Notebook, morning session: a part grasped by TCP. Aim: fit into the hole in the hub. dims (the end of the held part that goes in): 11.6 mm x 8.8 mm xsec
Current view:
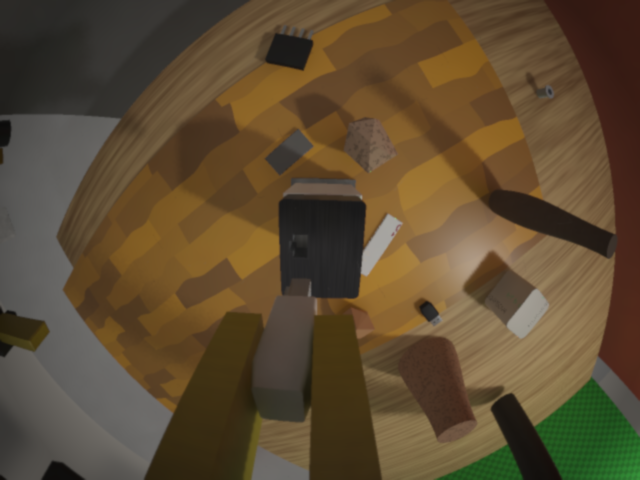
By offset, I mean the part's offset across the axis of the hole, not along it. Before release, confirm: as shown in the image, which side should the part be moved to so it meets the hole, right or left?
Left
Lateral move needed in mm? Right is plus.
-4.8 mm
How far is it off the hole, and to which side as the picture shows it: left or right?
4.8 mm to the right
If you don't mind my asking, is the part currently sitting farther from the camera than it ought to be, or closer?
farther
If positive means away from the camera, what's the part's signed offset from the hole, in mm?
+2.1 mm
